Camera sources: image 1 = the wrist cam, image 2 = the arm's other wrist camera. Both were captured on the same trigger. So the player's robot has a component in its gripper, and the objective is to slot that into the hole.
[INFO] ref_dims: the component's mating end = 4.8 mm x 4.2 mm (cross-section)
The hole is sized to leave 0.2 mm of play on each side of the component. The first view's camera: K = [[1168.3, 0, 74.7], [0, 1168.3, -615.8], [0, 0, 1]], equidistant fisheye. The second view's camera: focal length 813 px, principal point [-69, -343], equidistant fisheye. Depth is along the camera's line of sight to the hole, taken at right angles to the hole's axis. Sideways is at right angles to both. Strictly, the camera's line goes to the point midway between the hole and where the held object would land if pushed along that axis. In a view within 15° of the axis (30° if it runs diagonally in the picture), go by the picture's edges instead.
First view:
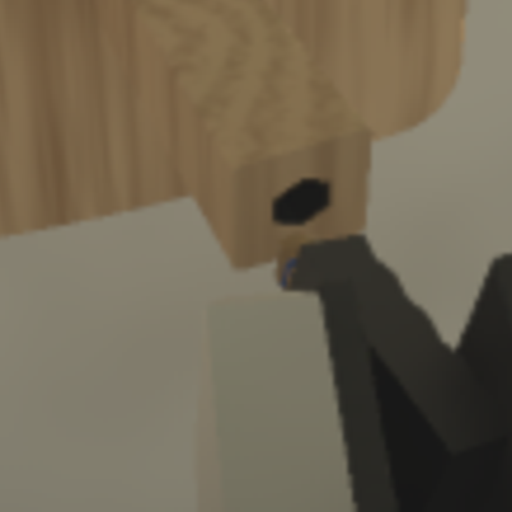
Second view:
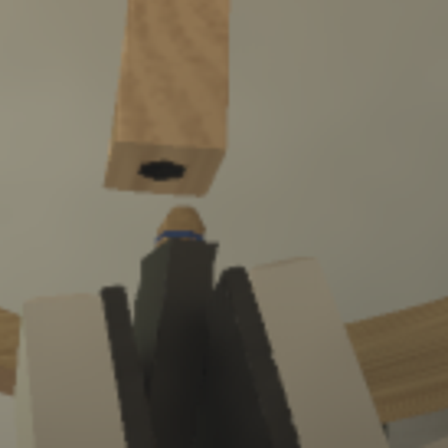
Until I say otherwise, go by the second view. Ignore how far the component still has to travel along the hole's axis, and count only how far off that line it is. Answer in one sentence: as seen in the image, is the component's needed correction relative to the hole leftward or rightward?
Its needed correction is leftward.

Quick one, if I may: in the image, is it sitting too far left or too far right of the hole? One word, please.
right

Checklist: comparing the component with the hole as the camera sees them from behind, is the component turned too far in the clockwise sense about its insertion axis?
Yes
